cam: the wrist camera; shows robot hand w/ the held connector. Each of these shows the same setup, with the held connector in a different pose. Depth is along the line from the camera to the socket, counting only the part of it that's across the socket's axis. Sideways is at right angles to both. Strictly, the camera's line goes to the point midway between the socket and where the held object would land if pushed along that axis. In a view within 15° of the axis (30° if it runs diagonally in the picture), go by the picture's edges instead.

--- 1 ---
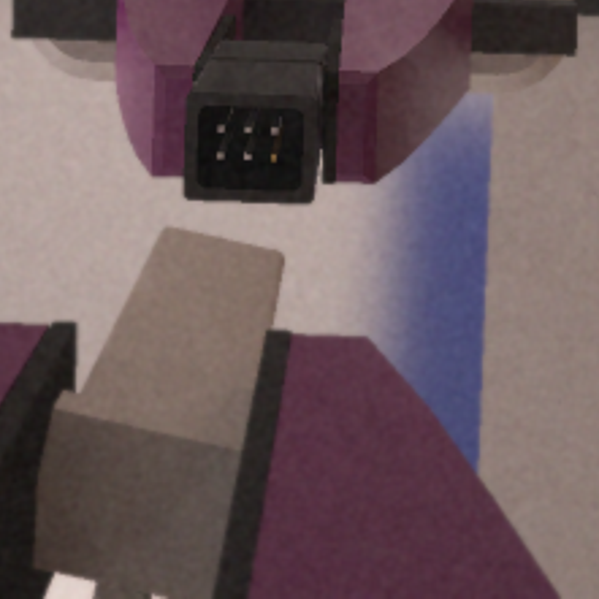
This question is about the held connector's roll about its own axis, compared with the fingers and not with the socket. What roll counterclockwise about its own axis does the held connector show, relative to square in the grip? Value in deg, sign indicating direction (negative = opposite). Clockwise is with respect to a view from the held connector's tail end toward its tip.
-10.6
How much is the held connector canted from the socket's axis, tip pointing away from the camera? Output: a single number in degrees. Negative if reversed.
2.9
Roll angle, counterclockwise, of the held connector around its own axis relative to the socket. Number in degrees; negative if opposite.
-10.6
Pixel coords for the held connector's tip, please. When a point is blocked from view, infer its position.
x=213, y=286
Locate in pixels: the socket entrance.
x=250, y=148
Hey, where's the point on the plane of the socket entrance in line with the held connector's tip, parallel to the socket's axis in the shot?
x=249, y=174
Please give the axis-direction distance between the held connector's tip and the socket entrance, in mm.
25.6 mm

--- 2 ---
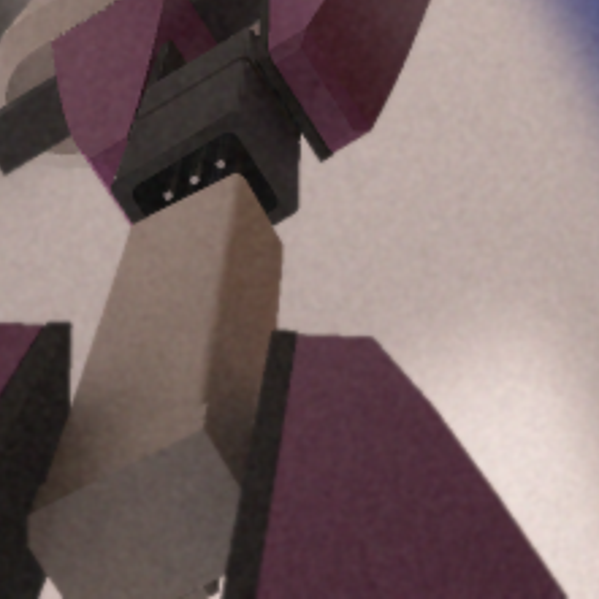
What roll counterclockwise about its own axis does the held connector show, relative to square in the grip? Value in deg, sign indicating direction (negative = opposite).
29.3
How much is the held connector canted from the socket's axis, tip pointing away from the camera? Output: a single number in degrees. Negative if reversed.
-2.6
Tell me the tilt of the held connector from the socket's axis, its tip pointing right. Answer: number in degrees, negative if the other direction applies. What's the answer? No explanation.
0.9
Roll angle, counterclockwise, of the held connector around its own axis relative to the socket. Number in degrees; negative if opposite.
-3.3
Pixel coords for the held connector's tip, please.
x=207, y=237
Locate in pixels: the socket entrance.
x=205, y=197
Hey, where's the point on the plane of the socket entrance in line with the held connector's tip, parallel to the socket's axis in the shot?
x=218, y=178
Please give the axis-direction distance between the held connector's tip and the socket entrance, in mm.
10.6 mm

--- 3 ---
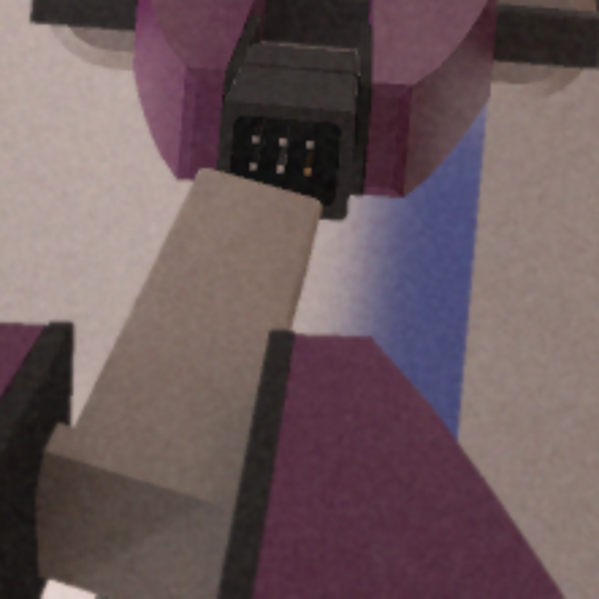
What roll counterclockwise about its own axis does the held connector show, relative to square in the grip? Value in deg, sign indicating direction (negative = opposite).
-11.3
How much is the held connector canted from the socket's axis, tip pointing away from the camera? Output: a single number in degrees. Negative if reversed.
-12.5
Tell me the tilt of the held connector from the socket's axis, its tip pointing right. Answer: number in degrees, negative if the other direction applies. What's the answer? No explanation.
3.5
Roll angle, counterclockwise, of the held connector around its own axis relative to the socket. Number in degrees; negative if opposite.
-9.0
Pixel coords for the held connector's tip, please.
x=252, y=223
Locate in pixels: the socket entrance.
x=284, y=161
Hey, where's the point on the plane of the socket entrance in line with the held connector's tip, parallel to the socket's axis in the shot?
x=278, y=125
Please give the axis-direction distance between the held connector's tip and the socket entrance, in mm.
24.1 mm

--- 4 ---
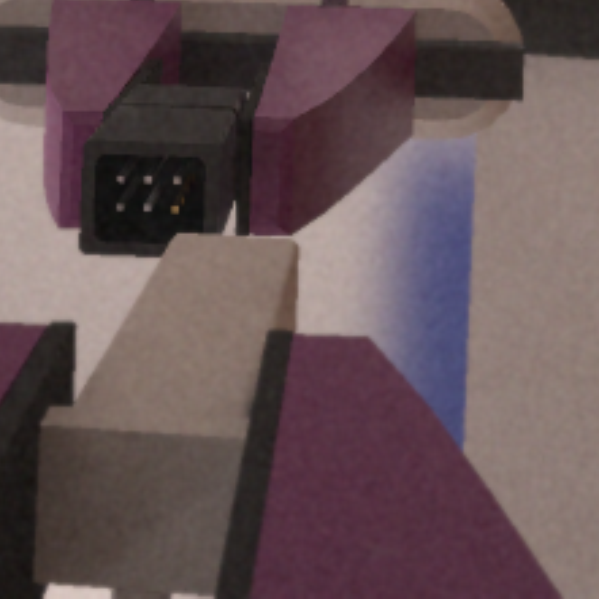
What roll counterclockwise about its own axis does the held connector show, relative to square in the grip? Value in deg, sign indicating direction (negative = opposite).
0.0
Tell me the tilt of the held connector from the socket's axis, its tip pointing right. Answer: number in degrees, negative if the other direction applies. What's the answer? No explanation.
2.5
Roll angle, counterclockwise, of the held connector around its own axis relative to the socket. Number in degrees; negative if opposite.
0.0
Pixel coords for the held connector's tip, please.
x=234, y=284
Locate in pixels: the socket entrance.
x=149, y=199
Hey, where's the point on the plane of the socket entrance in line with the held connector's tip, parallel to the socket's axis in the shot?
x=260, y=198
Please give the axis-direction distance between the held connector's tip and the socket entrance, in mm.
20.6 mm
